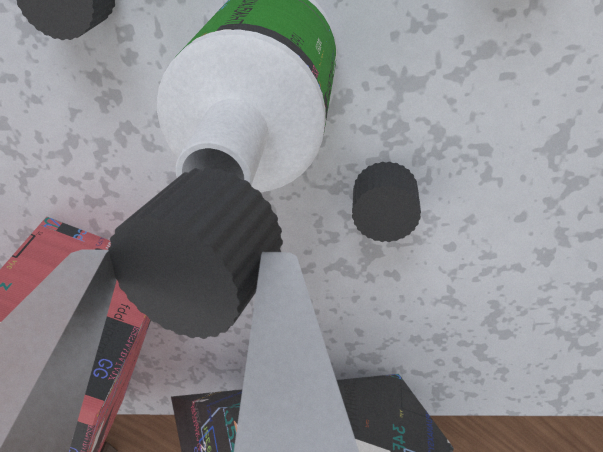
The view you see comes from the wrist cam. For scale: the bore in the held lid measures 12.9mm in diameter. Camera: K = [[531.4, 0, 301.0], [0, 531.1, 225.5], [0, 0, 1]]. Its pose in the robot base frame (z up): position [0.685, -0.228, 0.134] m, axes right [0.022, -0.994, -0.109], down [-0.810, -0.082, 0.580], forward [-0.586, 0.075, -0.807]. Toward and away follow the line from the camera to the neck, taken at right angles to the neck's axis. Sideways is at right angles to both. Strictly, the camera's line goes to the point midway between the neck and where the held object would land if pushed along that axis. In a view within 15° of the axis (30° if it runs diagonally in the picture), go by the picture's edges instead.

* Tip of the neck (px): (213, 176)
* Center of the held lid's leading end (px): (222, 226)
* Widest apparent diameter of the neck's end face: 79 px
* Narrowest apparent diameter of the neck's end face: 64 px
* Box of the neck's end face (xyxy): [175, 142, 251, 208]
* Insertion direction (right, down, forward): [0.11, -0.58, 0.81]
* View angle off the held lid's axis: 44°
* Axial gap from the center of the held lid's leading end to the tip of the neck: 1.09 cm
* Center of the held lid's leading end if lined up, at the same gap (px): (194, 215)

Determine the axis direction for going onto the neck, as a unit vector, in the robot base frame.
[0.00, 0.00, -1.00]

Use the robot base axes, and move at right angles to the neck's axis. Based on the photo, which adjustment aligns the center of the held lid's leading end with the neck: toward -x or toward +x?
+x

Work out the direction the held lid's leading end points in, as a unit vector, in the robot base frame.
[-0.03, -0.26, -0.97]

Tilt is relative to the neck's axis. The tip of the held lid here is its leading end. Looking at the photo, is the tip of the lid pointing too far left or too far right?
It's pointing too far right.

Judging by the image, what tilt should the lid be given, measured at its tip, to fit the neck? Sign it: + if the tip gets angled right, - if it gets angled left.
-14°
